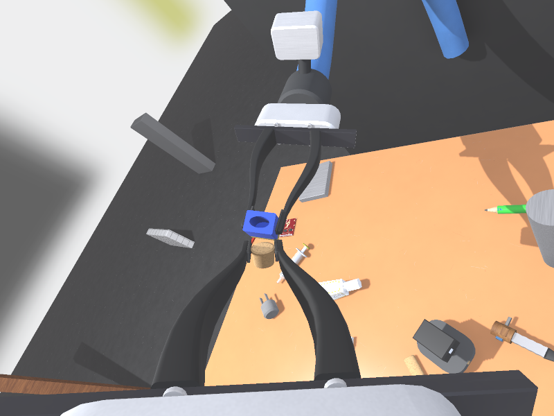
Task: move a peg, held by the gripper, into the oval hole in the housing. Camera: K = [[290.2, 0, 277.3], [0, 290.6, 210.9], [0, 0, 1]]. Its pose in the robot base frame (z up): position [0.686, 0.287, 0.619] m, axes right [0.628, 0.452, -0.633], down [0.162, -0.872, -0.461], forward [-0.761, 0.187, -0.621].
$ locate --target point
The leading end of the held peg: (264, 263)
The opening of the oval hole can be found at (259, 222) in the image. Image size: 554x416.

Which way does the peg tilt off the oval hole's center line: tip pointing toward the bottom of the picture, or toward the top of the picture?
Down
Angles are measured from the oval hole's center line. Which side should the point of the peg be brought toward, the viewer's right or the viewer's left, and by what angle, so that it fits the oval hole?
The viewer's right, 13°
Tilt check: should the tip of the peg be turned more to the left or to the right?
right
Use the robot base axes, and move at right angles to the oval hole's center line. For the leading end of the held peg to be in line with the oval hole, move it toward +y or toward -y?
+y
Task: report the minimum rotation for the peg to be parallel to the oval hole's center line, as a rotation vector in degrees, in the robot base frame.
[9, -9, -5]
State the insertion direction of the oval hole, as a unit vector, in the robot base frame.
[-0.52, 0.00, -0.85]
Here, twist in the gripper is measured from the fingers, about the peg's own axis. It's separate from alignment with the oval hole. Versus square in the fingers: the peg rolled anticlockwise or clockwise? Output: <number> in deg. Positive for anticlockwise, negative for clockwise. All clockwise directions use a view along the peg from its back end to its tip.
5
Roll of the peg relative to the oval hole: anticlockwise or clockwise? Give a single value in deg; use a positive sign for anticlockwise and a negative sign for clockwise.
19
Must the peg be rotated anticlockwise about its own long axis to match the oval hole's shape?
No
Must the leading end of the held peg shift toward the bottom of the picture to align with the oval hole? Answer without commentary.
No
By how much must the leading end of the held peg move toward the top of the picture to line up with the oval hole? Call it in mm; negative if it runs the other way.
31.6
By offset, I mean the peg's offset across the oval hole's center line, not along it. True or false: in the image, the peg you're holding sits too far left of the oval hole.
False
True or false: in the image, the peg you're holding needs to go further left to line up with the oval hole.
True
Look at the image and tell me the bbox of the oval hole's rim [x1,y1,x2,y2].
[249, 216, 269, 227]
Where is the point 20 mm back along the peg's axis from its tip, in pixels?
(263, 256)
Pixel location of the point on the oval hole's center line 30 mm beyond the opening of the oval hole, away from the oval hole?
(247, 209)
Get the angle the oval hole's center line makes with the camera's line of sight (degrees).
23
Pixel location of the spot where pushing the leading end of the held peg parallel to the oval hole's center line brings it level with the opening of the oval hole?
(264, 263)
